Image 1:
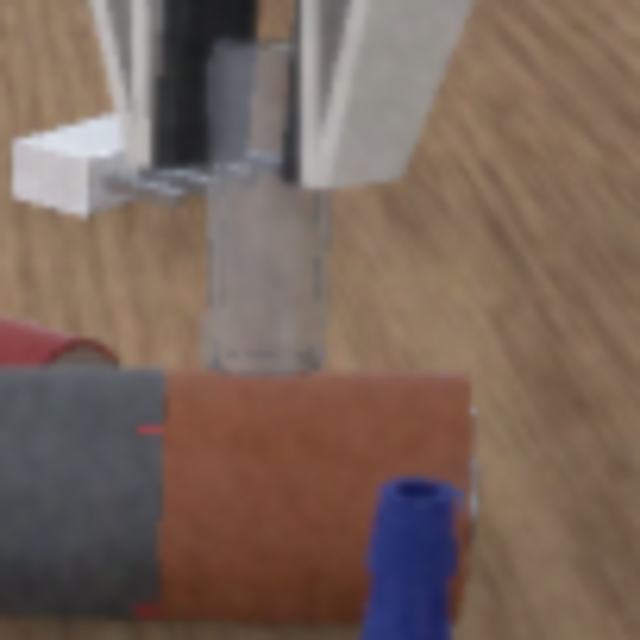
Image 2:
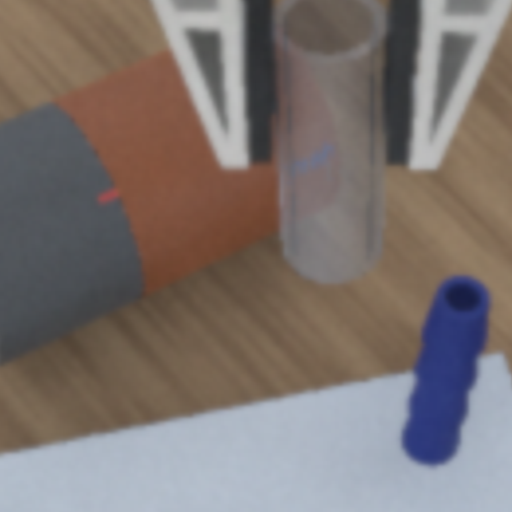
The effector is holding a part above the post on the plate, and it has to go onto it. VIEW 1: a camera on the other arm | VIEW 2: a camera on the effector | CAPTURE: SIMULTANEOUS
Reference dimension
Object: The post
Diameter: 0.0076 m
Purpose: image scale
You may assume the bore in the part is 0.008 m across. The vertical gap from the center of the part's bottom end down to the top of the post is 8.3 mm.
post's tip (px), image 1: [417, 490]
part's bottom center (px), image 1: [265, 364]
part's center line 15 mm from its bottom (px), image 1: [270, 186]
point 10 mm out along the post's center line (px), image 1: [425, 375]
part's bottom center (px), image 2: [332, 248]
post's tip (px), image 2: [463, 297]
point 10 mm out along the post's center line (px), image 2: [477, 236]
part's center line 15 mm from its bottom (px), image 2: [331, 130]
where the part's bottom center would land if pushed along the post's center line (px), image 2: [328, 298]
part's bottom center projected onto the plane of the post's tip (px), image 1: [261, 455]
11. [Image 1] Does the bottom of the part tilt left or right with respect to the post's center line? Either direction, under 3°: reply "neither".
neither
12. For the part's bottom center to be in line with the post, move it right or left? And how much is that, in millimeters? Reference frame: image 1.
13 mm right
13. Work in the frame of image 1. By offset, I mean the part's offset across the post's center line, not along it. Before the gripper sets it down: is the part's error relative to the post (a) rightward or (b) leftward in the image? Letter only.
b
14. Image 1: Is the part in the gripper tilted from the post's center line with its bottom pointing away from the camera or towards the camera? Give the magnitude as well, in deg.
7° towards
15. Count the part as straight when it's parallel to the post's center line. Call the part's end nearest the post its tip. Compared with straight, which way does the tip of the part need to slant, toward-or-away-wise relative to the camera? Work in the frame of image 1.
Away from the camera
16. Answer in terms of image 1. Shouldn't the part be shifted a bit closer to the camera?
Yes
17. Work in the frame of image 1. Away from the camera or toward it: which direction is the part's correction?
Toward the camera.
